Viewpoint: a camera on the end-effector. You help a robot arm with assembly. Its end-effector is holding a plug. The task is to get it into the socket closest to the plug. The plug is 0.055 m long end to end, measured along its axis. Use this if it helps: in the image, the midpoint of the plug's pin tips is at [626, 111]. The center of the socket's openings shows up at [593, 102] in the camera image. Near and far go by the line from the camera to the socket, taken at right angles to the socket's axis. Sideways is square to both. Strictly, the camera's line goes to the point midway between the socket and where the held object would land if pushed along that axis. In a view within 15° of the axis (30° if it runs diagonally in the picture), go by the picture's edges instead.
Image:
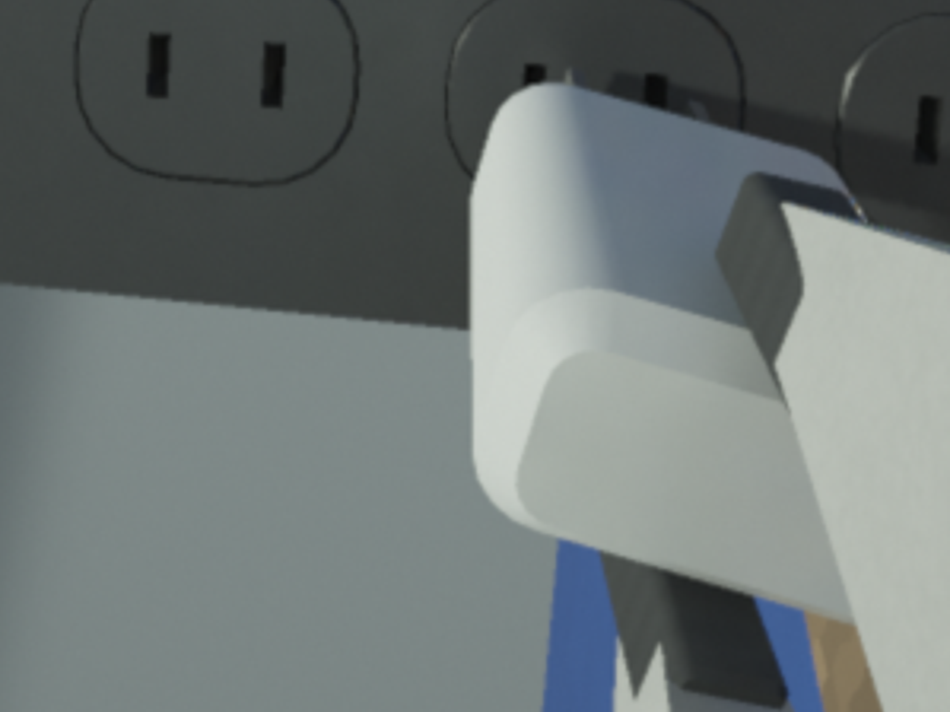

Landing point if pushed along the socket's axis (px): [624, 105]
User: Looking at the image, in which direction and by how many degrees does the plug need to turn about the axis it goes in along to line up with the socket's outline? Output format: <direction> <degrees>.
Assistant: counterclockwise 11.6
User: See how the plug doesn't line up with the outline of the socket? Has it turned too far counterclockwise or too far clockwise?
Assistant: clockwise
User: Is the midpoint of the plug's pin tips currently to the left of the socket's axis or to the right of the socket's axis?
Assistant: Right
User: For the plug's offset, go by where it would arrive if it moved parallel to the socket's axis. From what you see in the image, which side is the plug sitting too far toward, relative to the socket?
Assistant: The right
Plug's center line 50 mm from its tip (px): [729, 437]
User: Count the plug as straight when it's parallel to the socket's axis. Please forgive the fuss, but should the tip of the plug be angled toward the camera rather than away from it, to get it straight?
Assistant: No
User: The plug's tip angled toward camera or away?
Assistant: toward
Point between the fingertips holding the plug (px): [716, 381]
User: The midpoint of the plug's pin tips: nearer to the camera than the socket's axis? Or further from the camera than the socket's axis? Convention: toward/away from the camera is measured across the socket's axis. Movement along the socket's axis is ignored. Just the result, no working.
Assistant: Further
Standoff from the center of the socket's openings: 1.7 mm
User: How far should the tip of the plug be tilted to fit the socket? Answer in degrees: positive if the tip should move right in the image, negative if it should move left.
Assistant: -2.2°
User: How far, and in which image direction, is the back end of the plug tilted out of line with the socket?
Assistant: 2.2° to the left
